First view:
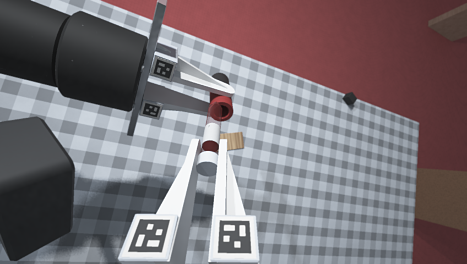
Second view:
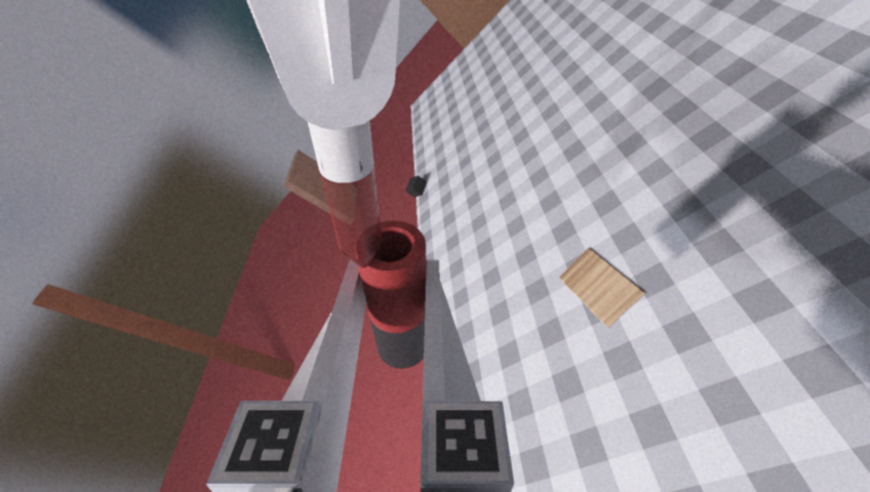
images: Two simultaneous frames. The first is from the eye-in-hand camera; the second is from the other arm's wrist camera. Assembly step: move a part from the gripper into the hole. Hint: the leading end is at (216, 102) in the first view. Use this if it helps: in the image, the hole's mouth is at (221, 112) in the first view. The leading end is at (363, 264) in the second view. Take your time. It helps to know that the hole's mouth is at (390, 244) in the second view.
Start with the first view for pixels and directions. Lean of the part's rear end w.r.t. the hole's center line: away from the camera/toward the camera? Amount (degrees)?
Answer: 0 degrees

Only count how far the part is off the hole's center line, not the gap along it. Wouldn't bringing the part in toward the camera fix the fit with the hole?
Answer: No
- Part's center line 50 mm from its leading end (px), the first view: (211, 141)
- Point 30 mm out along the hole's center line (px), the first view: (222, 132)
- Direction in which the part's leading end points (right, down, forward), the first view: [0.00, -0.64, 0.77]
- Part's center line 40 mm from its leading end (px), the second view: (344, 153)
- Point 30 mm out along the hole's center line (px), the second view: (380, 162)
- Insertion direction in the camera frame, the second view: [0.00, 0.68, 0.73]
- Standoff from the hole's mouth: 0.3 mm
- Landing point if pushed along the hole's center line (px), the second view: (363, 264)
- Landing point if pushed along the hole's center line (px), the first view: (216, 102)
